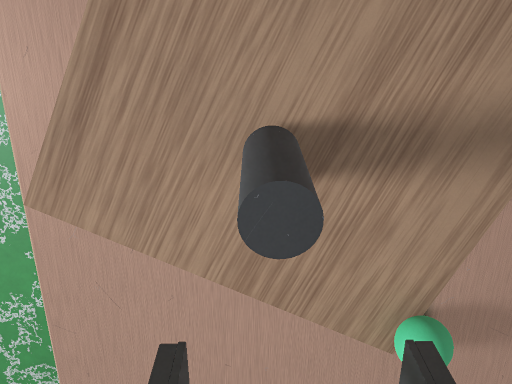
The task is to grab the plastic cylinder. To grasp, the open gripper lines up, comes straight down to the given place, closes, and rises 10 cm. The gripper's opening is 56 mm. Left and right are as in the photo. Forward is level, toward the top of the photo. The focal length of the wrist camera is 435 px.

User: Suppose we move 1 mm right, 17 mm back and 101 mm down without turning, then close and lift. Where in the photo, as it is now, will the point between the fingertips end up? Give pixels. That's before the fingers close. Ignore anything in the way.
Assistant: [278, 241]

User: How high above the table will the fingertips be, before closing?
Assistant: 78 mm

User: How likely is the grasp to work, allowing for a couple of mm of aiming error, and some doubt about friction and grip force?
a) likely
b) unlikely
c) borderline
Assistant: b

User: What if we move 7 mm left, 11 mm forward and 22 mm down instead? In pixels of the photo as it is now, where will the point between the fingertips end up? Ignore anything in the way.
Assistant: [265, 284]

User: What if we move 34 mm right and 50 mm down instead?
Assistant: [374, 266]

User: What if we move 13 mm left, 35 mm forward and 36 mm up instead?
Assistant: [236, 360]

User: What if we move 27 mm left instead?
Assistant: [194, 366]

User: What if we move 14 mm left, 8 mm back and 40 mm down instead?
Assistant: [244, 302]

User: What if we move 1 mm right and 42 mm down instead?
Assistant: [287, 278]
